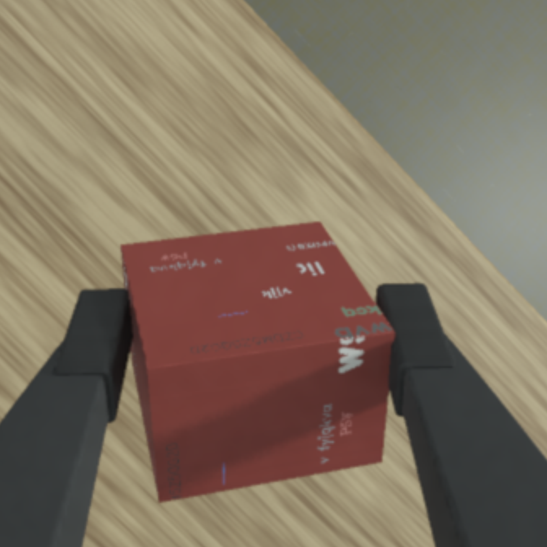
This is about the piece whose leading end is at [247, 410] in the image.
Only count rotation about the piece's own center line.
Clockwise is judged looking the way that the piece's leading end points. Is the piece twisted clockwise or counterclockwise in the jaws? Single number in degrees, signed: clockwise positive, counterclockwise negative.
-13
